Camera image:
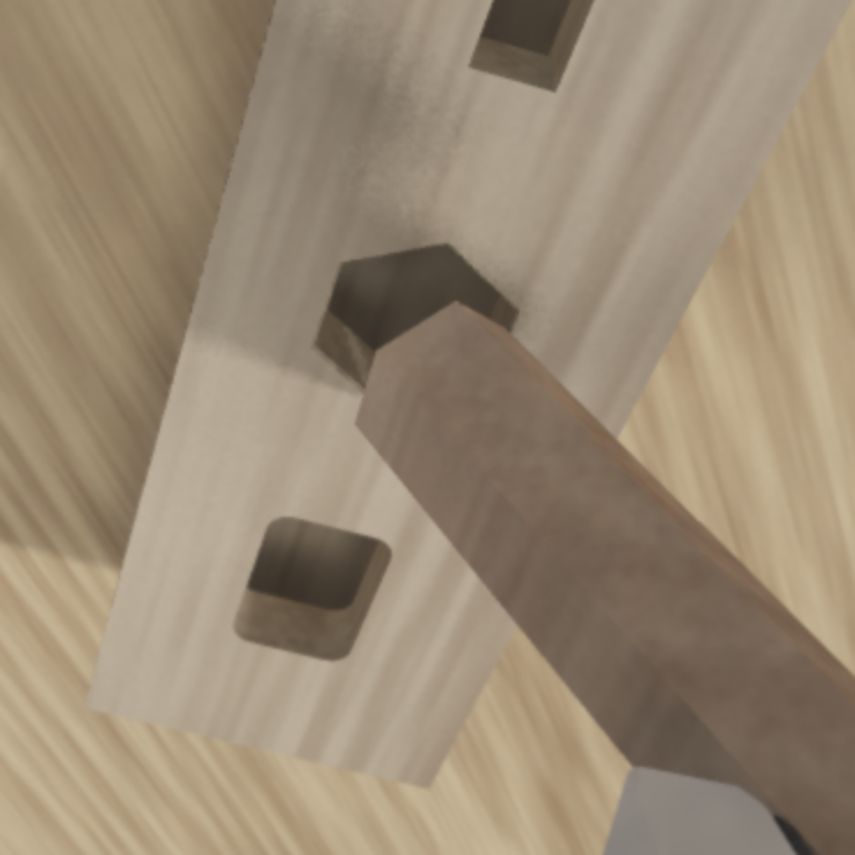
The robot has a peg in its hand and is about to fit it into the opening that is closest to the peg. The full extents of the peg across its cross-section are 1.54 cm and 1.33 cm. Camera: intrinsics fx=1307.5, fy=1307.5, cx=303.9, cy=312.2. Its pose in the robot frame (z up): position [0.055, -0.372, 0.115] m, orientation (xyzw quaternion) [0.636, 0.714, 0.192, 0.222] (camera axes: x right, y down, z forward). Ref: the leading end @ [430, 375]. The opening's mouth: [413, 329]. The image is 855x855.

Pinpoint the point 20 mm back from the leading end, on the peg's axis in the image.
[579, 540]
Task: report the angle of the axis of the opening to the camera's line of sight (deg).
35
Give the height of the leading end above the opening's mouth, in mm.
4.8
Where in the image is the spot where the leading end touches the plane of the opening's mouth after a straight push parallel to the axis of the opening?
[430, 342]
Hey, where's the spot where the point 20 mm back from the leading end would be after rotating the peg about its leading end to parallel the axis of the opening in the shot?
[432, 542]
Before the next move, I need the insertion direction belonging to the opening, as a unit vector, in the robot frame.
[0.00, 0.00, -1.00]
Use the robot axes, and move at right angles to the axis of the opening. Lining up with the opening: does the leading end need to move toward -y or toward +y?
-y
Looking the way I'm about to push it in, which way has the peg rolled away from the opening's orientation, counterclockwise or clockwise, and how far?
Counterclockwise, 3°.
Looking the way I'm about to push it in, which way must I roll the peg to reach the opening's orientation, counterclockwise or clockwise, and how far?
Clockwise, 3°.
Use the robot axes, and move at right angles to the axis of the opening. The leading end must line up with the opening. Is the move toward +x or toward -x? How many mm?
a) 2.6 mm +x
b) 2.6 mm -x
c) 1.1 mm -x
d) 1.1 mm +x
c
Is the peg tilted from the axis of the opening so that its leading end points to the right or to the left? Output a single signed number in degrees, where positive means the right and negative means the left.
-33
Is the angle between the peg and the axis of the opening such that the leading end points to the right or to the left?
left
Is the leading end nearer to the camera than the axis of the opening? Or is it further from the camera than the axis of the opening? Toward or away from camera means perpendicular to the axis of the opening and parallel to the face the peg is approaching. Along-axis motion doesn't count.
further
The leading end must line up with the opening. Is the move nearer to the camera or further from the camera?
nearer
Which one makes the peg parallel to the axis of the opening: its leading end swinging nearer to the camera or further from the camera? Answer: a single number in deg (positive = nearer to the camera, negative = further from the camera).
-10
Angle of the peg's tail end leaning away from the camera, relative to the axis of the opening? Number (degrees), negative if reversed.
10
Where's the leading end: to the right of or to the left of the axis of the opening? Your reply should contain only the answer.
right
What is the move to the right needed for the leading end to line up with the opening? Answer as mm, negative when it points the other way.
-1.4
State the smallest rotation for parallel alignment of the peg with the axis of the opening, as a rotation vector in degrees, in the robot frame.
[34, -4, 0]
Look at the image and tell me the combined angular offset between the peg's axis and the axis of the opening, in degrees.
34
